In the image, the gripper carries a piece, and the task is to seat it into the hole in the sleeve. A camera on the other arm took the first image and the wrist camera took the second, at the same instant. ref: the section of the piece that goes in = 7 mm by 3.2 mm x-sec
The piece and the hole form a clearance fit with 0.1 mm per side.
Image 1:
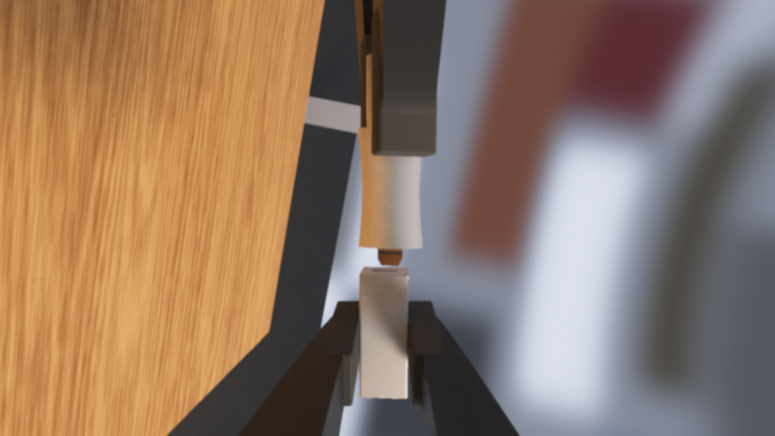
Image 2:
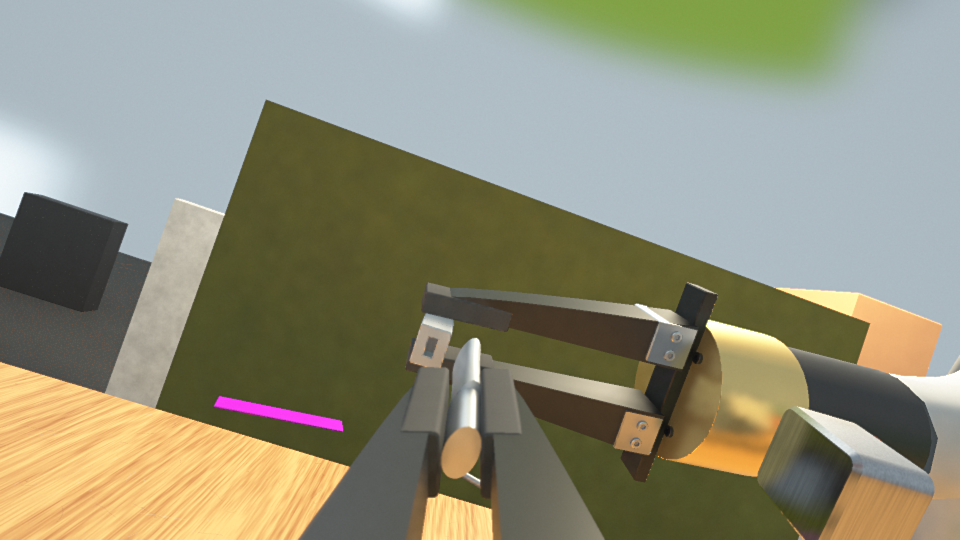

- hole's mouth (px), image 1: (384, 270)
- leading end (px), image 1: (390, 265)
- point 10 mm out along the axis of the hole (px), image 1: (384, 239)
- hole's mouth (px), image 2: (430, 347)
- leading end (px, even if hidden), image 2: (466, 357)
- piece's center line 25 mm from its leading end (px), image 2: (464, 388)
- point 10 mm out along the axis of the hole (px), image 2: (427, 358)
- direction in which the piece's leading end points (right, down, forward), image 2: [-0.01, -0.19, 0.98]
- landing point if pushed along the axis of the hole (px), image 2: (467, 352)
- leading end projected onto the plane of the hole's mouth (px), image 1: (390, 280)

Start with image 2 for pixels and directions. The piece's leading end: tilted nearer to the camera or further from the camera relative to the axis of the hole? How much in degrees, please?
0.0 degrees

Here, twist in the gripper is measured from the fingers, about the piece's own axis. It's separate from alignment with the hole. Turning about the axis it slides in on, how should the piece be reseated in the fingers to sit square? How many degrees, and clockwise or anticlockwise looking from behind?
19.3 degrees anticlockwise

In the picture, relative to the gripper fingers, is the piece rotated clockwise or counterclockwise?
It's rotated clockwise.

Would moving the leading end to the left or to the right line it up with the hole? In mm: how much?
13.2 mm left

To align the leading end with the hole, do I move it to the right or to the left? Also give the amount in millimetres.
13.2 mm left

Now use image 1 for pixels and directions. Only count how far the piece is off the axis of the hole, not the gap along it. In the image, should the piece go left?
Yes

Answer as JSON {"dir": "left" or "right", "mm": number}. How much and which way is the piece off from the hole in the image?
{"dir": "right", "mm": 1.7}
